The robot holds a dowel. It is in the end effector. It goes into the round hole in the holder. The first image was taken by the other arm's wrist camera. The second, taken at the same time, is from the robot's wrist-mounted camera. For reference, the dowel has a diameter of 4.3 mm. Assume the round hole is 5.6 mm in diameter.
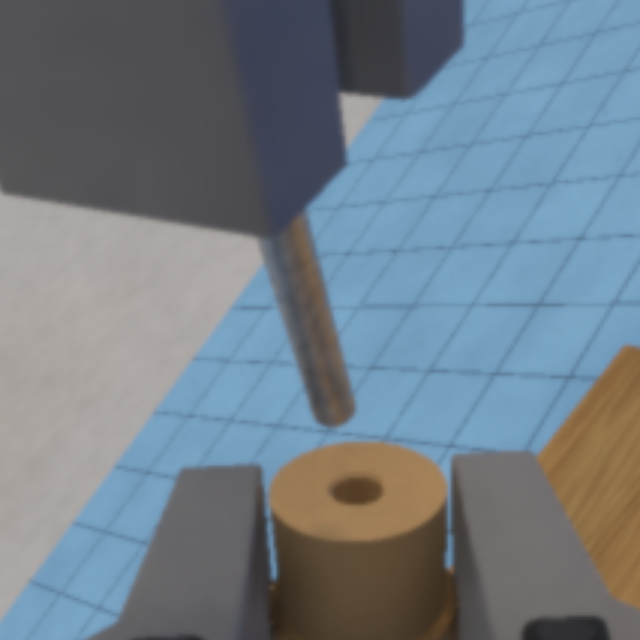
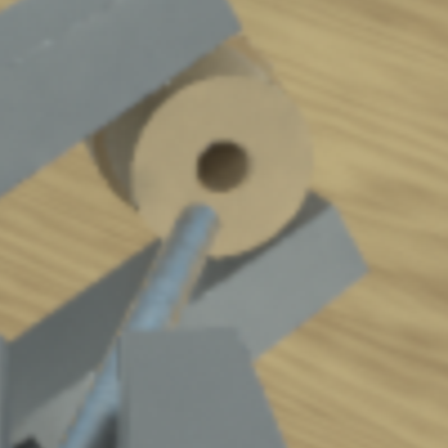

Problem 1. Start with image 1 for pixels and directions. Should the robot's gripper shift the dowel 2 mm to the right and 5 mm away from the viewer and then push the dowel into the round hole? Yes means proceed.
No. Tilt the dowel's tail end 7° to the right and 25° away from the viewer, pivoting on its tip. Then make that move, and push it straight in.
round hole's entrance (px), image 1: (357, 488)
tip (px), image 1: (334, 411)
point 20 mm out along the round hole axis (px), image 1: (348, 315)
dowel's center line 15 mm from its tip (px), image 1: (306, 311)
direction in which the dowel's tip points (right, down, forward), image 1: [0.15, 0.45, 0.88]
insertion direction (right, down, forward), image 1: [0.05, 0.80, 0.60]
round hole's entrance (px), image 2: (223, 168)
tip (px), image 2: (199, 221)
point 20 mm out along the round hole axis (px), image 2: (276, 234)
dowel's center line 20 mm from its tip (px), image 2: (151, 321)
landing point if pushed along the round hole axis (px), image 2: (171, 181)
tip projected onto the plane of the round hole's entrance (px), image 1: (341, 517)
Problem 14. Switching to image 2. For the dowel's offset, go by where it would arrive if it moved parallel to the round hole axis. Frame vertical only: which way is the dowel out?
Toward the bottom
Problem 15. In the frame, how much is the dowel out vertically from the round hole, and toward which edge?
1 mm, toward the bottom edge
